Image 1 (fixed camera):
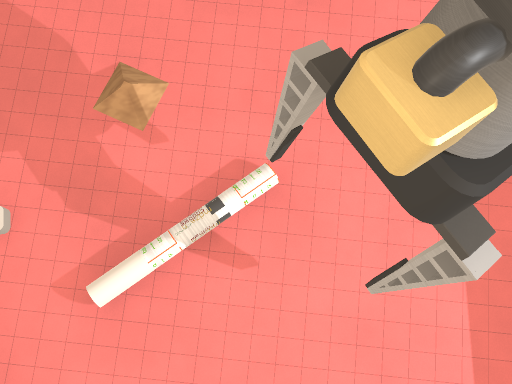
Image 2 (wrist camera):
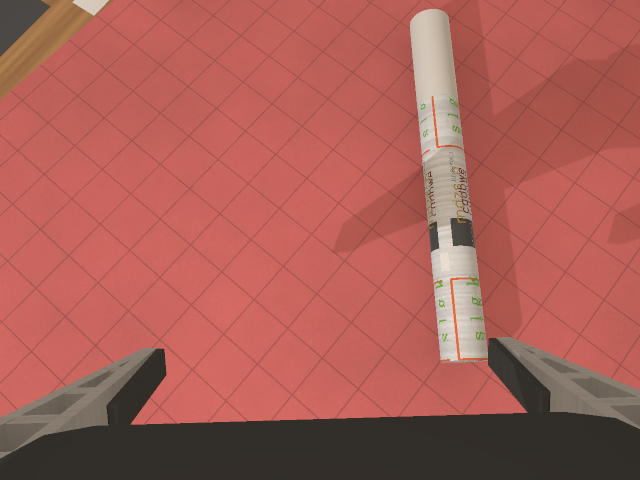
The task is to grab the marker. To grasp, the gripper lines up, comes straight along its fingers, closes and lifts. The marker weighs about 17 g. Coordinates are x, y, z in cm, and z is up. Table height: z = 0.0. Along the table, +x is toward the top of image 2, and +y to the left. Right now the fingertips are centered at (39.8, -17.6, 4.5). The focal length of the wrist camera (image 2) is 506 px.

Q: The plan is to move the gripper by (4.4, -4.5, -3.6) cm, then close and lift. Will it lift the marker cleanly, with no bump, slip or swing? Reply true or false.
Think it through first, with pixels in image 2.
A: Open fingertips: (326, 245) and (568, 237)
Their height above the table: 0.9 cm
Way in: clear.
The fingers overlap it by 1.0 cm from their tips.
Width at the pads: 1.5 cm
Once gripped, the pads press on it head-on.
Weight: about 17 g
Center of mass: (444, 173)
The pads can hold that.
Answer: true

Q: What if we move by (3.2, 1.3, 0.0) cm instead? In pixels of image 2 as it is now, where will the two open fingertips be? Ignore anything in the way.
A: (130, 251) and (431, 241)

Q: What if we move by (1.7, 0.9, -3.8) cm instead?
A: (178, 319) and (426, 312)

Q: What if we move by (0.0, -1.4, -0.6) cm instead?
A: (222, 362) and (531, 353)

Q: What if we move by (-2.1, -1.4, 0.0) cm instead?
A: (210, 443) and (547, 433)
